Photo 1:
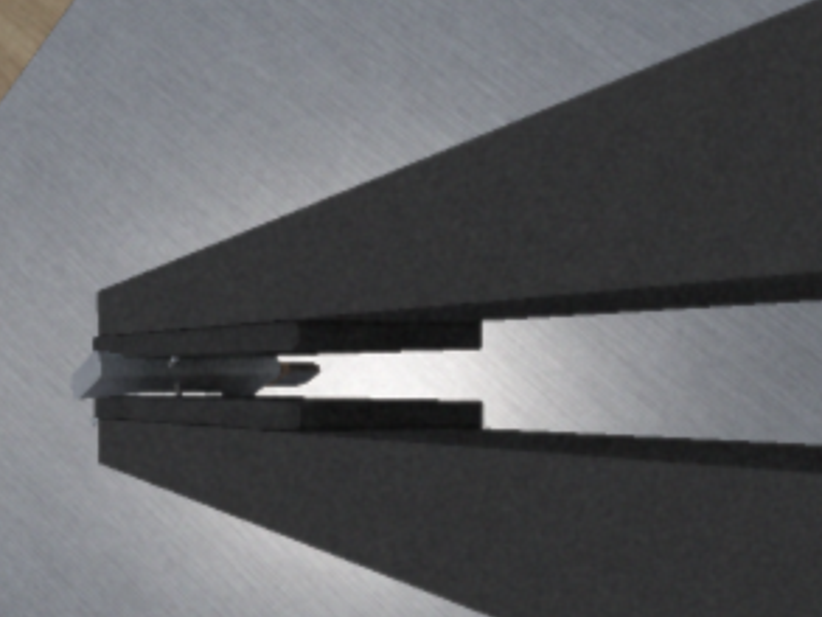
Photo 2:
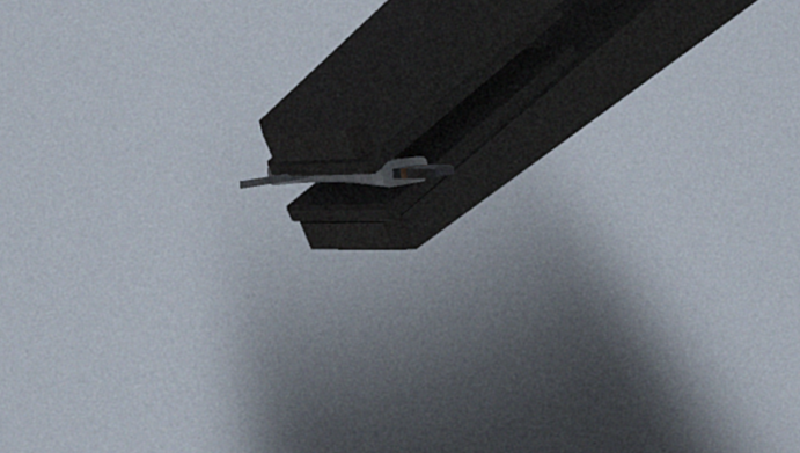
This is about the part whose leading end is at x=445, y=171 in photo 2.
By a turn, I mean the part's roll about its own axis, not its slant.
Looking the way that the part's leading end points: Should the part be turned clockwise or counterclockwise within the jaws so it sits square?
Clockwise
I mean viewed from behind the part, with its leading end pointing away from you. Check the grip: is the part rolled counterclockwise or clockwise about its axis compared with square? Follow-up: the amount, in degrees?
23° counterclockwise
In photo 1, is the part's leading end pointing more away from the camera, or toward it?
Away
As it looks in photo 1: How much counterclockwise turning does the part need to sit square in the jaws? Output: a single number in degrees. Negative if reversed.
-23
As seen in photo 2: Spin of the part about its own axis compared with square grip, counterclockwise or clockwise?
Clockwise
